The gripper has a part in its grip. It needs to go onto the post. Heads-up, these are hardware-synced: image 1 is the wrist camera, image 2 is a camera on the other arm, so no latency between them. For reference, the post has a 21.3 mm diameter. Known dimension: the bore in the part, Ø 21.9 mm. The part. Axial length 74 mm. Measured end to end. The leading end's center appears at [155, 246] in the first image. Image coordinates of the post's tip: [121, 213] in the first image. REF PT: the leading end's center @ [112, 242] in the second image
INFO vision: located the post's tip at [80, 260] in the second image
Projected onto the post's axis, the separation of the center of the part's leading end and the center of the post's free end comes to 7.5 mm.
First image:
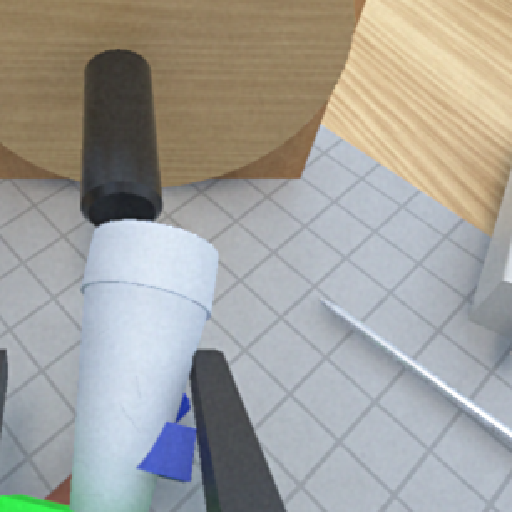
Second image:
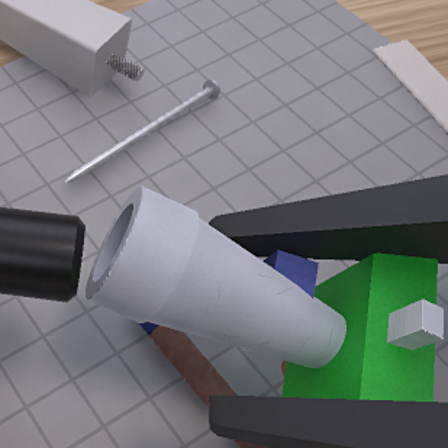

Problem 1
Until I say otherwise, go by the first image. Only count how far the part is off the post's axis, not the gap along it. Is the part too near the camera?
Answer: No
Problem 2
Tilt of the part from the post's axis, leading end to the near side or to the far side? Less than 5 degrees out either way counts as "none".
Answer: near side
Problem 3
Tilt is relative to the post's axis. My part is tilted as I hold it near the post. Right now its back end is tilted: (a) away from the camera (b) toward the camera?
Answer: a
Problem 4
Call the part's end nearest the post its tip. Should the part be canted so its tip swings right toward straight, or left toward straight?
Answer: Left
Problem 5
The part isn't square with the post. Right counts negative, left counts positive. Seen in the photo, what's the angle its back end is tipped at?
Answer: 13°
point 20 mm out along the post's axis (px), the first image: [123, 283]
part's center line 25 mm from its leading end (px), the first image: [136, 347]
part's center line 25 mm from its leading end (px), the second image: [201, 283]
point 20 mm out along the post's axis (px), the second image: [164, 270]
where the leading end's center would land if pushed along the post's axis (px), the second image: [82, 239]
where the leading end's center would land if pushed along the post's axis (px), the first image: [153, 221]
